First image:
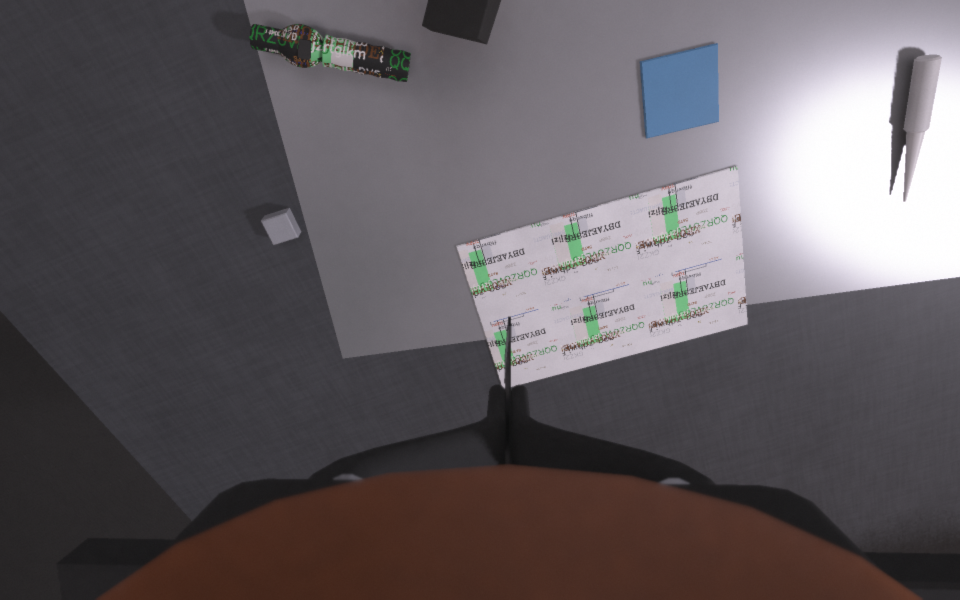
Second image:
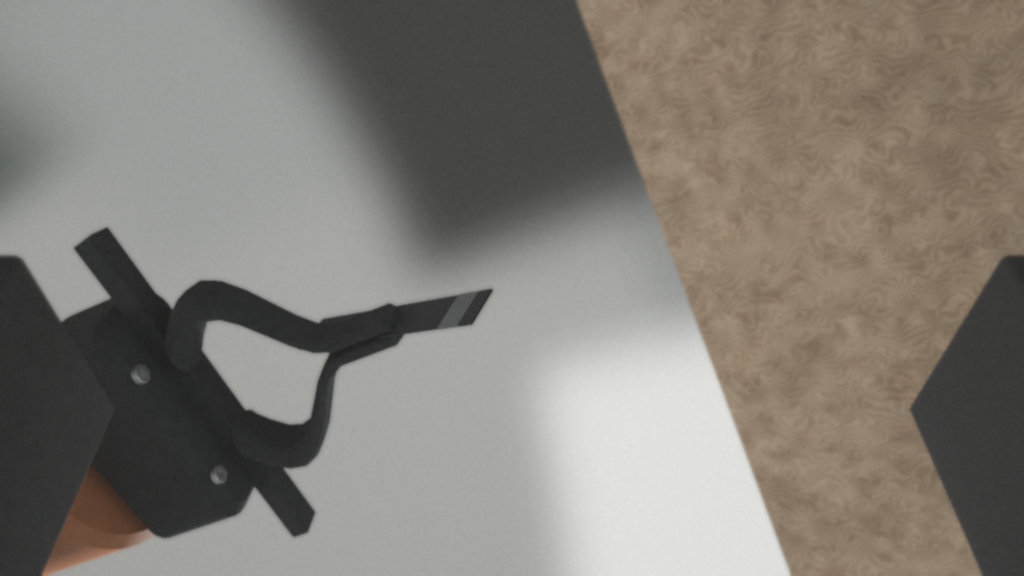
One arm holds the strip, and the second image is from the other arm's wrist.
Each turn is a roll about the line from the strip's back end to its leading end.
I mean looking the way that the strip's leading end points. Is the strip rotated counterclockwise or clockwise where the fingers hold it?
Clockwise
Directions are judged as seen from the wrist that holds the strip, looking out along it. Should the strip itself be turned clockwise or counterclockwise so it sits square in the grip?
Counterclockwise
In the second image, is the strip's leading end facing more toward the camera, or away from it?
Toward
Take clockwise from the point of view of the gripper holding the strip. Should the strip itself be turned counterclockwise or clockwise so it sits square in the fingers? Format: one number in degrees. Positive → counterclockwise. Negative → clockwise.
4
